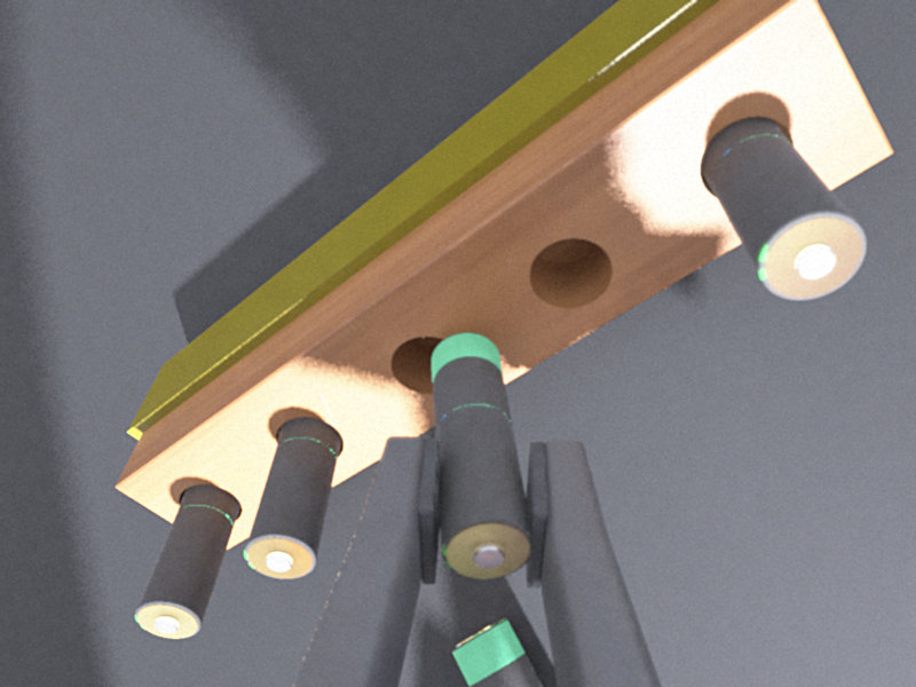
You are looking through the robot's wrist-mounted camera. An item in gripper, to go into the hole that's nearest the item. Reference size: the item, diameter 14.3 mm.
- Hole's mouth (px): (428, 366)
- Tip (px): (465, 359)
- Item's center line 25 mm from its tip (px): (475, 441)
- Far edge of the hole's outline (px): (426, 394)
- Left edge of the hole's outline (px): (390, 363)
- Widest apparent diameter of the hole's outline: 74 px
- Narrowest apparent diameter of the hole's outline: 57 px
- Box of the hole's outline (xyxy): [390, 336, 465, 394]
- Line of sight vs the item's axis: 37°
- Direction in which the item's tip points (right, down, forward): [-0.06, -0.58, 0.81]
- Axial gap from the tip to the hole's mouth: 2 mm
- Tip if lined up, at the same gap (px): (427, 371)
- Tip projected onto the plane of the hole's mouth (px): (465, 353)
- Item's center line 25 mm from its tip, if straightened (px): (463, 445)
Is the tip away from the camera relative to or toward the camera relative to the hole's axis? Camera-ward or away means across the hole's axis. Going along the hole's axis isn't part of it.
Toward
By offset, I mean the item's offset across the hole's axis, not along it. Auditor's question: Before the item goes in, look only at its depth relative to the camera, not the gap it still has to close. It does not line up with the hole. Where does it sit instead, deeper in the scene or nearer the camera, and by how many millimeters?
Nearer the camera, 4 mm
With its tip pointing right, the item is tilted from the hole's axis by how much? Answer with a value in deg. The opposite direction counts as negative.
-5
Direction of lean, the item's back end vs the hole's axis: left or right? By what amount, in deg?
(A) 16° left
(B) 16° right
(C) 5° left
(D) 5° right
D
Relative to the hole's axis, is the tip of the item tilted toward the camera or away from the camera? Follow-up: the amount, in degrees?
Away, 3°
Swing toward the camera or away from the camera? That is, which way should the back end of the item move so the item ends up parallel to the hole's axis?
Away
